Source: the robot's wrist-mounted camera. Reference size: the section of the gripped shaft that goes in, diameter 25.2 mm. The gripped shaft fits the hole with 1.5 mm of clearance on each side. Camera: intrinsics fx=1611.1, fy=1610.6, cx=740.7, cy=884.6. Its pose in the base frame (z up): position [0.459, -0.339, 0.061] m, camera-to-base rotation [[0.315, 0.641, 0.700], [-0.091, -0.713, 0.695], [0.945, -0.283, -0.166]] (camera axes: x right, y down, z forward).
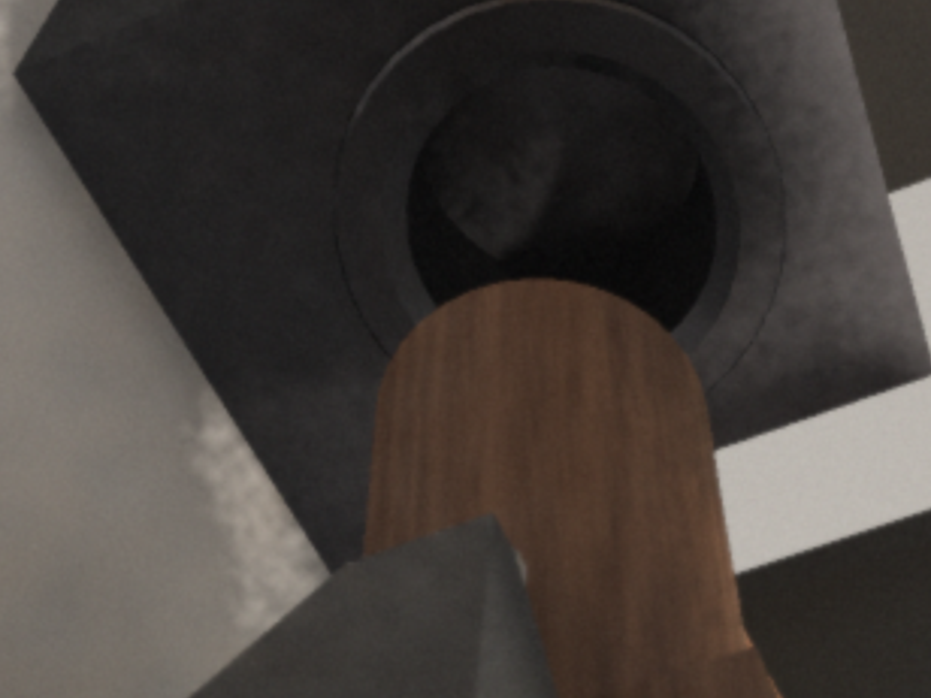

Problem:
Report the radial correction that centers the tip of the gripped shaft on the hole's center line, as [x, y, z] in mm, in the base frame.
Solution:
[0.1, 0.0, 2.1]

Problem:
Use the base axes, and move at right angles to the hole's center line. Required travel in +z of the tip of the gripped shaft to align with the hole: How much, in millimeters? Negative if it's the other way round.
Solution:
2.1

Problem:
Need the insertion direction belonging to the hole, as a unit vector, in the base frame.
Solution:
[0.00, 1.00, 0.00]

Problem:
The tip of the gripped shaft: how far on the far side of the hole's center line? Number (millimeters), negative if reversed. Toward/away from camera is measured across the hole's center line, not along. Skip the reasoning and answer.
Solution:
0.7

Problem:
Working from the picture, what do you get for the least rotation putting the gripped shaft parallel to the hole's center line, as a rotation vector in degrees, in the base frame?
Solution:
[0, 0, -3]

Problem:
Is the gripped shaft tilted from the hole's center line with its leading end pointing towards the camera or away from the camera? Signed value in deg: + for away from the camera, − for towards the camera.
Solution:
-3

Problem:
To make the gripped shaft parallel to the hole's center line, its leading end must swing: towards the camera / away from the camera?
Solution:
Away

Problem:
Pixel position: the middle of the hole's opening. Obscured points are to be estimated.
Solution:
(563, 240)

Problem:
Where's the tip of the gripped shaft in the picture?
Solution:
(543, 425)

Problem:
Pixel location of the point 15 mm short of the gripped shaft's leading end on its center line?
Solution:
(548, 542)

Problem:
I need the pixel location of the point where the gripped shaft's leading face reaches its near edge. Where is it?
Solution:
(539, 288)

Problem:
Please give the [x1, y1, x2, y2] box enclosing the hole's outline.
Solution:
[405, 76, 718, 384]

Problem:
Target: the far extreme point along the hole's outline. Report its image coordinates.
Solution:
(566, 384)

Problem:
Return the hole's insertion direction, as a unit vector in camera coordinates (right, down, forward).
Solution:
[-0.09, -0.71, 0.69]

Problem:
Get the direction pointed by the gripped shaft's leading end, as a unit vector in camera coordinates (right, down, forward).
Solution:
[-0.10, -0.74, 0.66]

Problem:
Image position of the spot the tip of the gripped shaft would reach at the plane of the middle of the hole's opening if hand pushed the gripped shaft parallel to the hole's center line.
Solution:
(541, 248)

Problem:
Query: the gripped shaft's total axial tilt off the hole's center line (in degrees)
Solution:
3
